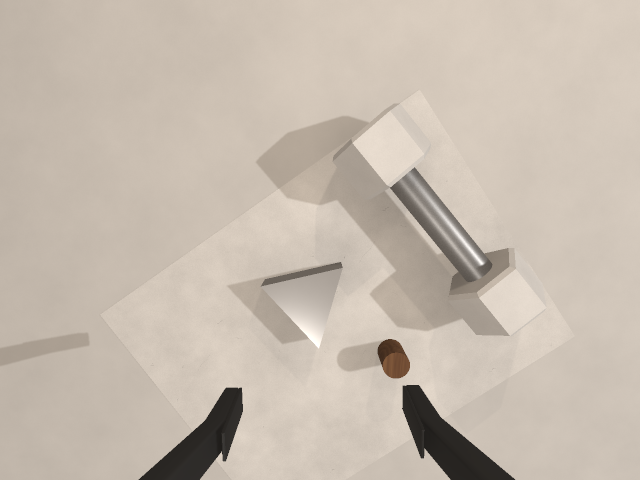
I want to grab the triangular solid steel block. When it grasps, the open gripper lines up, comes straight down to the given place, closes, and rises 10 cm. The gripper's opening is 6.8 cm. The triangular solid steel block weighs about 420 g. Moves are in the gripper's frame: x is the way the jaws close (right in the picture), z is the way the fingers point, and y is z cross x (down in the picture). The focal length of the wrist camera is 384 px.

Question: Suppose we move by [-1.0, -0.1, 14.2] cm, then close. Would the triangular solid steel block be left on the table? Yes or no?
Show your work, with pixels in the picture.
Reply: Open fingertips: [265, 301] and [350, 299]
Their height above the table: 3.2 cm
Way in: clear.
Between the pads: nothing. They close 0.7 cm short of it.
Answer: Yes

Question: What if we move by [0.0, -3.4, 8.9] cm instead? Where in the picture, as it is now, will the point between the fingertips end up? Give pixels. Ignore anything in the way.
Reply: [320, 274]

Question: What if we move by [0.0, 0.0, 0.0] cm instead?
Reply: [322, 398]

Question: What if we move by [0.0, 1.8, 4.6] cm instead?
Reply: [322, 383]

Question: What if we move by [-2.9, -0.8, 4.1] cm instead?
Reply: [266, 342]
